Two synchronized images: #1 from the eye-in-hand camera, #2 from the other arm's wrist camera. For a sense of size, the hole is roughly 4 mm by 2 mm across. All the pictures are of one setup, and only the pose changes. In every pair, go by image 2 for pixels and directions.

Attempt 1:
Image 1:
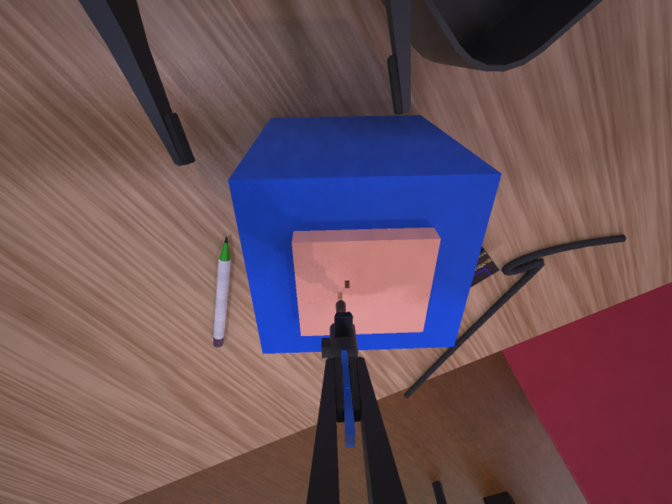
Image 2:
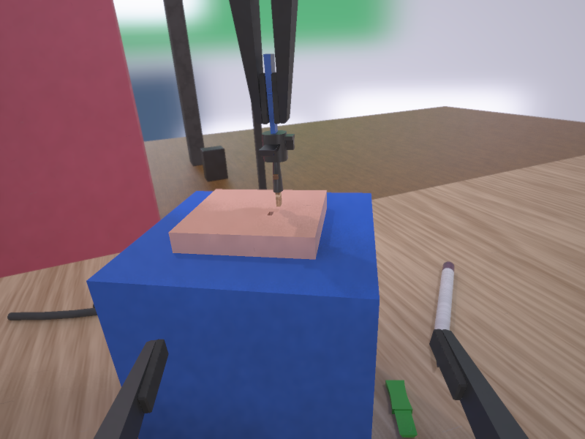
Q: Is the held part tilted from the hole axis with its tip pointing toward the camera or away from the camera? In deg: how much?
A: 0 degrees
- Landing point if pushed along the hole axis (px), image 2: [279, 210]

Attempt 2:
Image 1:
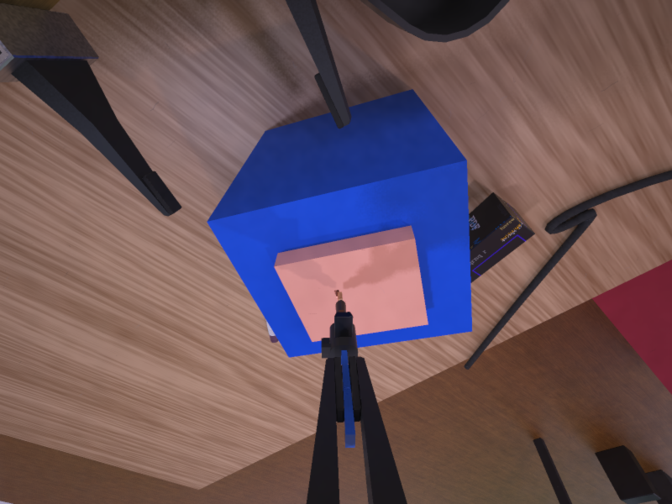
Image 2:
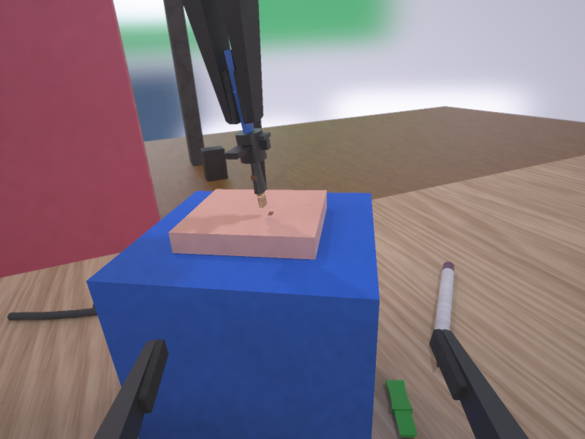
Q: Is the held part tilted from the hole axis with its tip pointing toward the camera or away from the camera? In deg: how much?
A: Away, 2 degrees
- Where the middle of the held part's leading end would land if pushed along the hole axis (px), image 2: [264, 216]

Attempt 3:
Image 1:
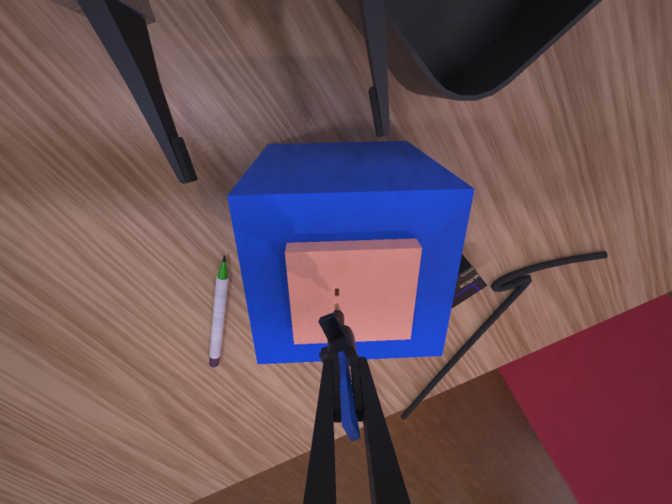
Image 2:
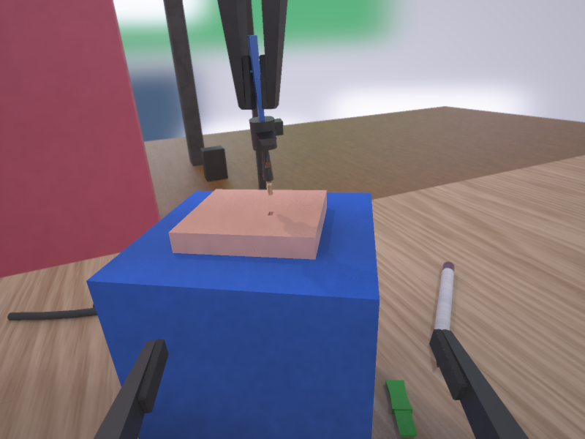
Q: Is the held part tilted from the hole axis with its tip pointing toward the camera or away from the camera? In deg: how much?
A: Away, 5 degrees
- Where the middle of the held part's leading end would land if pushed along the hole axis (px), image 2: [271, 212]

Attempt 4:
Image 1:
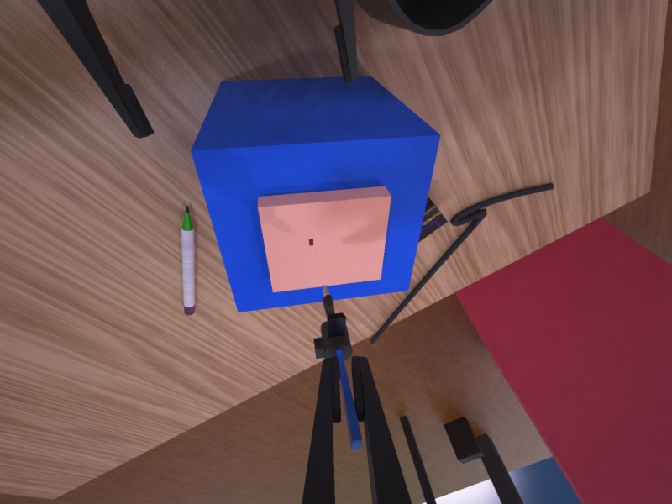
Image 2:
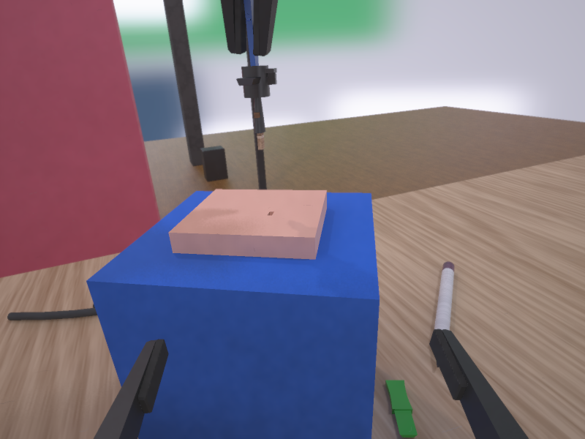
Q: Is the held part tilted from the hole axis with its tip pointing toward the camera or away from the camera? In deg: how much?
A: Toward, 1 degree
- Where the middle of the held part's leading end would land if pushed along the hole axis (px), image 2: [266, 210]

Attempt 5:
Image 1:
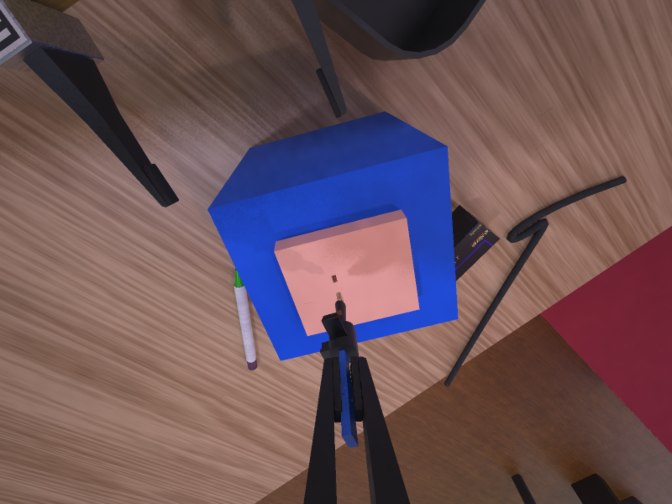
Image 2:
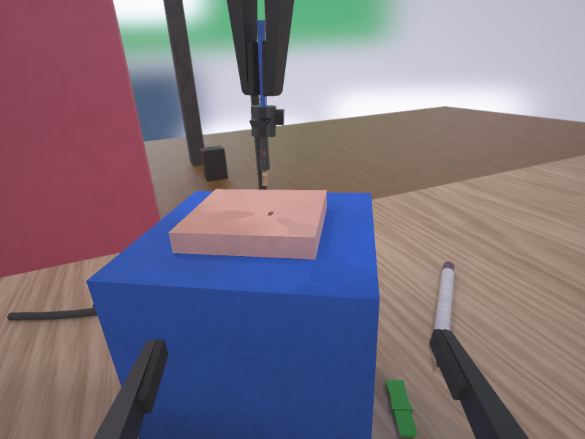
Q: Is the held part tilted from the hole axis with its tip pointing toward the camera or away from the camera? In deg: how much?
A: Toward, 1 degree
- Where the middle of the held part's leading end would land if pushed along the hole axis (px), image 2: [267, 213]

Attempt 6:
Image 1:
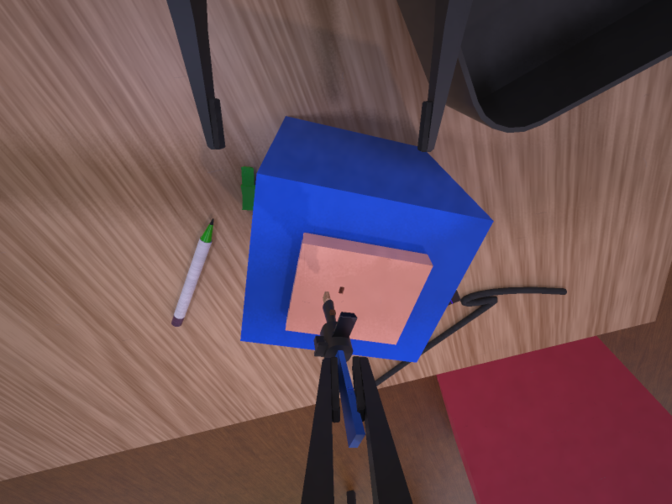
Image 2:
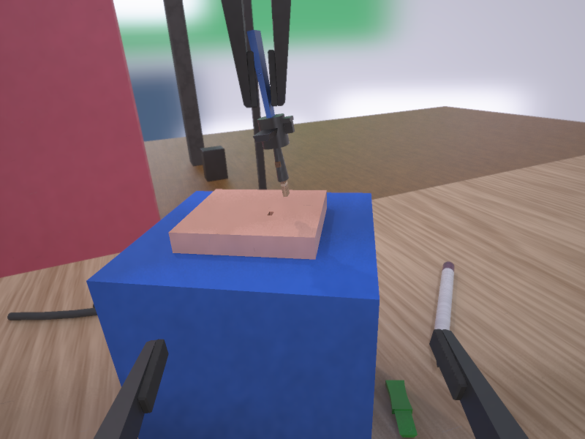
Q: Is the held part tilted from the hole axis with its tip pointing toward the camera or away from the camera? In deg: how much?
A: Toward, 1 degree
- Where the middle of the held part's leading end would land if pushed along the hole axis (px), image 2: [287, 218]
